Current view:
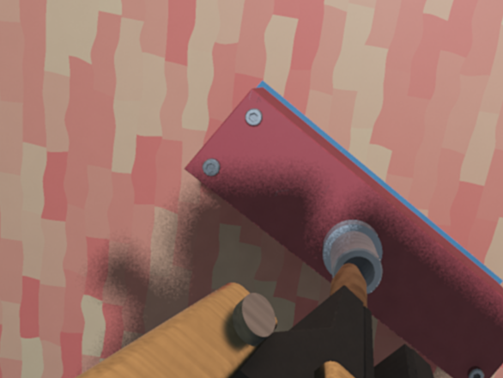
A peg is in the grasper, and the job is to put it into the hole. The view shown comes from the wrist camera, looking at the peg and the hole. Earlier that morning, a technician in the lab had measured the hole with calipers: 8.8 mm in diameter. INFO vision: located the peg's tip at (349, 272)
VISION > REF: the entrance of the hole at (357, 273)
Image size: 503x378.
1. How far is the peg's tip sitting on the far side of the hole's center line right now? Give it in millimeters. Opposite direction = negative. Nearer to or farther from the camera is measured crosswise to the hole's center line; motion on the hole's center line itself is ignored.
-1.9

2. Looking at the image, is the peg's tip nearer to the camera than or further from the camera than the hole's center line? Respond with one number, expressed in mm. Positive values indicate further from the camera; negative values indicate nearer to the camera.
-1.9

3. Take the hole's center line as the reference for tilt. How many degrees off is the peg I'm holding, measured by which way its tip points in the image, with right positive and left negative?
9.3°

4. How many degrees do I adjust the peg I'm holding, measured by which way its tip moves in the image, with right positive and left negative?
-9.3°

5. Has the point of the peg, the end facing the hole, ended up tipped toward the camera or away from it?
Toward the camera

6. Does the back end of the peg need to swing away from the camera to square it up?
No

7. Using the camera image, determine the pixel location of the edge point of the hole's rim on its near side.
(354, 256)

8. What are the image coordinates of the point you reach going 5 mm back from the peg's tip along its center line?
(348, 286)

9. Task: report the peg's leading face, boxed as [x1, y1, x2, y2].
[339, 263, 359, 280]

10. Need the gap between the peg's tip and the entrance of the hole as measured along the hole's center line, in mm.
1.7 mm

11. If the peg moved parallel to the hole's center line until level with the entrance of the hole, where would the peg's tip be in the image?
(348, 268)
